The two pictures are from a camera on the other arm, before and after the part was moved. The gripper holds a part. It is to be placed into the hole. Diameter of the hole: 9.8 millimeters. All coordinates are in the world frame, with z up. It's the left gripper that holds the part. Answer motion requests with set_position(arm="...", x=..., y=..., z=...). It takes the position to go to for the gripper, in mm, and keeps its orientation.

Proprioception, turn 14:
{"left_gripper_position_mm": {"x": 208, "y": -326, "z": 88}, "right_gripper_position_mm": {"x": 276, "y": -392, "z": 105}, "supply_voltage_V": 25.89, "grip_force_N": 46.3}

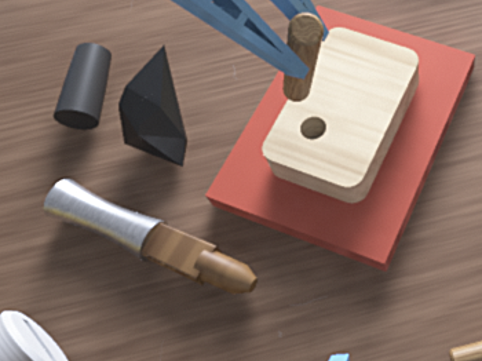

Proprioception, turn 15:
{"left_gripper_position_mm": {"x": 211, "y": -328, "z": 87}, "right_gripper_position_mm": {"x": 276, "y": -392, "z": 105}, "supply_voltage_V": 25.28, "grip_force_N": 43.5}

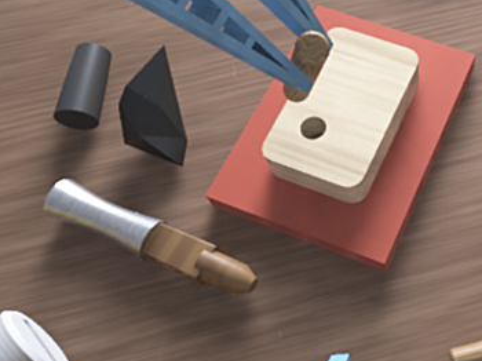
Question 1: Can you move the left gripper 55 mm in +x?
set_position(arm="left", x=266, y=-328, z=87)
